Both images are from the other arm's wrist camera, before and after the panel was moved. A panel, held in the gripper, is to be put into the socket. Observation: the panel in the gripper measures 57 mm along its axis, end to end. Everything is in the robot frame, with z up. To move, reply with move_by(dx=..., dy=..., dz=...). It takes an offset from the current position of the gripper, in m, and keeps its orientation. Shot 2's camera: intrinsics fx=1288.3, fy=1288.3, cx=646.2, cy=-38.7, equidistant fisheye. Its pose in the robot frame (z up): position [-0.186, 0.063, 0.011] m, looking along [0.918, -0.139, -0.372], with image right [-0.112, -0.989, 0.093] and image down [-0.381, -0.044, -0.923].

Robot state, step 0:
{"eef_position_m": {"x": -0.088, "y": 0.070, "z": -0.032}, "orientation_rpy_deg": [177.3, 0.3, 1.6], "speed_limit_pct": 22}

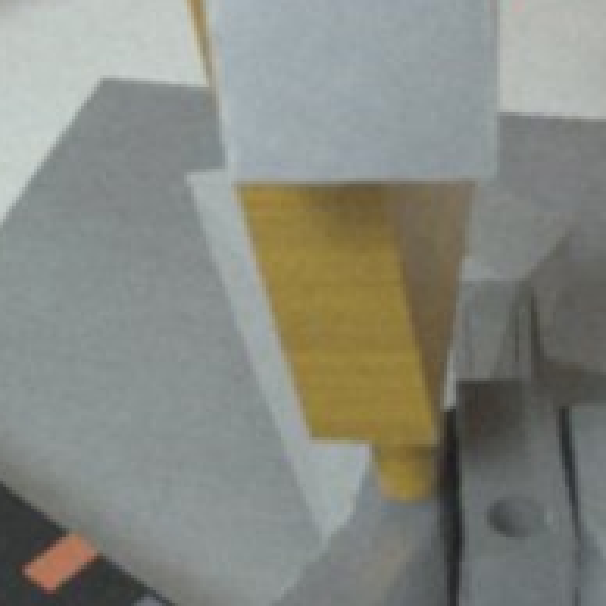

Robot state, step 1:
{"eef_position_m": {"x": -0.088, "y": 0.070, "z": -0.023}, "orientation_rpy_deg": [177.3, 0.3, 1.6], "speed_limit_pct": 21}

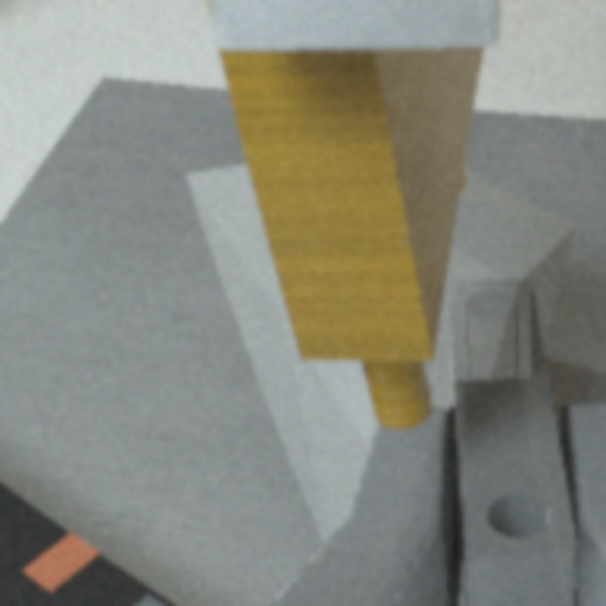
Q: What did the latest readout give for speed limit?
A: 21%
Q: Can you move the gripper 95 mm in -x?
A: move_by(dx=-0.095, dy=0.000, dz=0.000)
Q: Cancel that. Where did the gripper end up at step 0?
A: {"x": -0.088, "y": 0.070, "z": -0.032}
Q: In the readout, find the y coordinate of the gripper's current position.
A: 0.070 m
